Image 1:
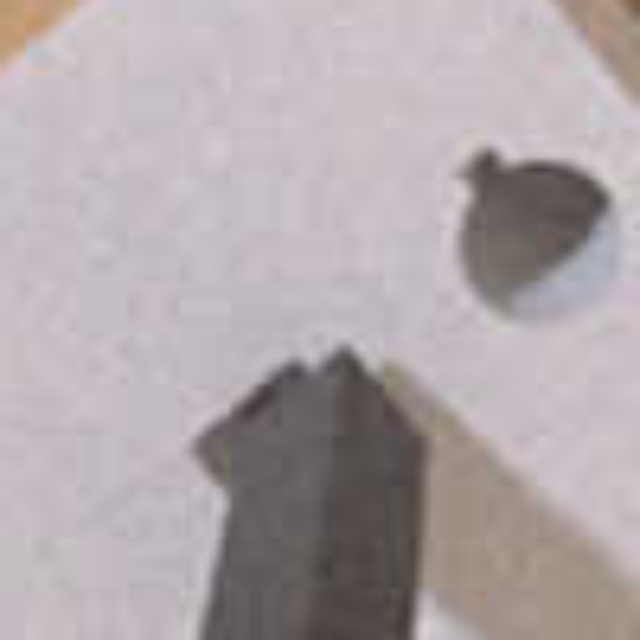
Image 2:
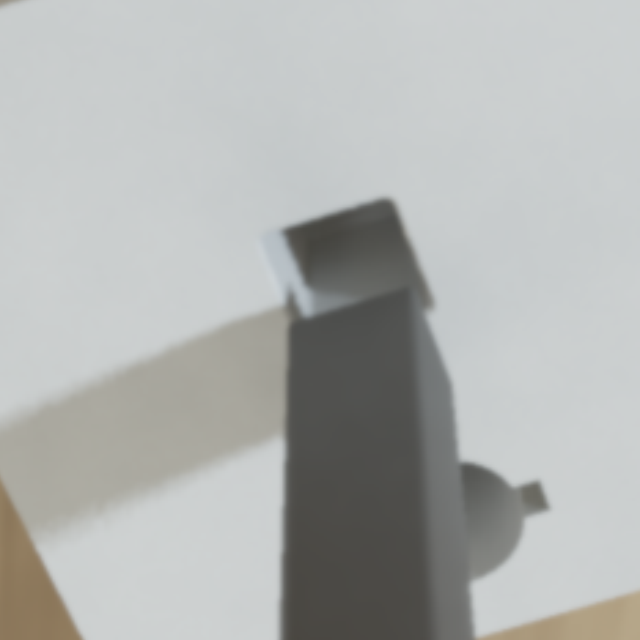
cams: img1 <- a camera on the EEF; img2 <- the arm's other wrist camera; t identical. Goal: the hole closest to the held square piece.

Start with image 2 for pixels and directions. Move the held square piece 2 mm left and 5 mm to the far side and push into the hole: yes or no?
No. That move goes the wrong way. Move the held square piece 2 mm left and 5 mm to the near side. Then push it straight in.
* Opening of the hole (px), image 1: (286, 457)
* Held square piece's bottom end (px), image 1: (336, 436)
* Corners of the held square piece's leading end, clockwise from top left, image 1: (239, 429), (346, 338), (432, 442), (325, 534)
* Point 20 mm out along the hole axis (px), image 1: (249, 628)
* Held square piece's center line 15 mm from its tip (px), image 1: (319, 558)
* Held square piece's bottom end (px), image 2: (371, 354)
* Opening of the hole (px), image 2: (346, 274)
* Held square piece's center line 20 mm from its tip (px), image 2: (376, 511)
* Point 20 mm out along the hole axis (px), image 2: (348, 415)
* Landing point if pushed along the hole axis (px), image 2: (370, 331)
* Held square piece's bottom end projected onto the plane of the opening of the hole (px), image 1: (340, 410)
